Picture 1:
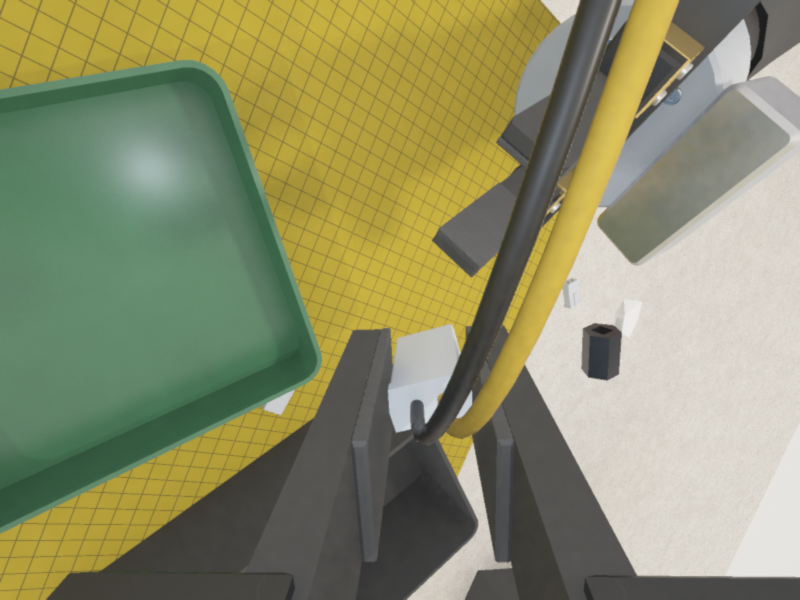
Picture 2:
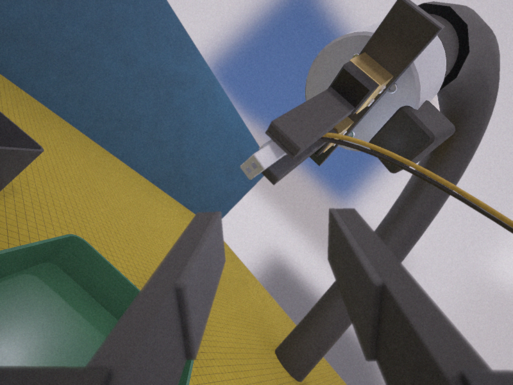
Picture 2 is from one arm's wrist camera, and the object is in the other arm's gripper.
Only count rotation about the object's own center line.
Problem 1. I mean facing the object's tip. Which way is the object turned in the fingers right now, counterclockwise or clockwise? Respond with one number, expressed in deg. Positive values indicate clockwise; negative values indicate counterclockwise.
14.0
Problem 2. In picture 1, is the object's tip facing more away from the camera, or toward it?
away
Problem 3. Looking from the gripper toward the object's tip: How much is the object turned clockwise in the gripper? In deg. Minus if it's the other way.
-14.0
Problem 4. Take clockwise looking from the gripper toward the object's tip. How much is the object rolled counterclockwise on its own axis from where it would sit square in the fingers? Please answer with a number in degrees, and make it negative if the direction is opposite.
14.0
